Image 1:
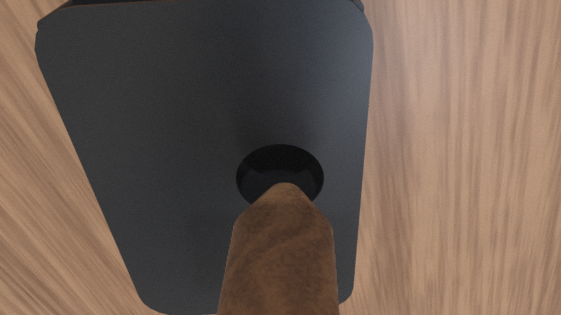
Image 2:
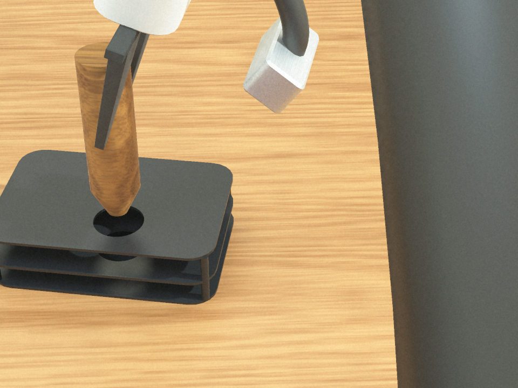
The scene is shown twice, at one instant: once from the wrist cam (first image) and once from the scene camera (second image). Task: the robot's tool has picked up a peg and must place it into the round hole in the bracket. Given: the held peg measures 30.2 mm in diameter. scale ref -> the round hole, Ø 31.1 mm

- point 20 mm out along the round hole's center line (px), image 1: [280, 220]
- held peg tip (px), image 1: [285, 195]
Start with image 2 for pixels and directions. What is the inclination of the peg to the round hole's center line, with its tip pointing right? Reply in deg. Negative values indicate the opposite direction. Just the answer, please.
0
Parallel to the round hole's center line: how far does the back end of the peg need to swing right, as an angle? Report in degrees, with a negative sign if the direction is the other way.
0
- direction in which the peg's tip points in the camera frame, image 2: [0.01, 0.83, 0.56]
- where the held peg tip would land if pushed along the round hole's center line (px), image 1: [284, 178]
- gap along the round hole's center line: 9 mm
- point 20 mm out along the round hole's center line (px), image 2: [116, 194]
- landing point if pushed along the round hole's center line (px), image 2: [119, 222]
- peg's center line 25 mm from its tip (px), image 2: [114, 176]
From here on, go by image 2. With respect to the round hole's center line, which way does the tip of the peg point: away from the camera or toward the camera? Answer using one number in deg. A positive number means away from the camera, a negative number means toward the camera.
-4
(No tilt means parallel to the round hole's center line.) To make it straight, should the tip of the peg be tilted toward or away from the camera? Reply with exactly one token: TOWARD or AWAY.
AWAY
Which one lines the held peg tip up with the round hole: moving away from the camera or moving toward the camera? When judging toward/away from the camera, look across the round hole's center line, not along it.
away
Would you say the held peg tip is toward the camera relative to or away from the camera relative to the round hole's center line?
toward
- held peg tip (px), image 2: [117, 210]
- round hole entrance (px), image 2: [118, 220]
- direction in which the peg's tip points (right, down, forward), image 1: [0.05, -0.61, 0.79]
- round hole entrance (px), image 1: [279, 180]
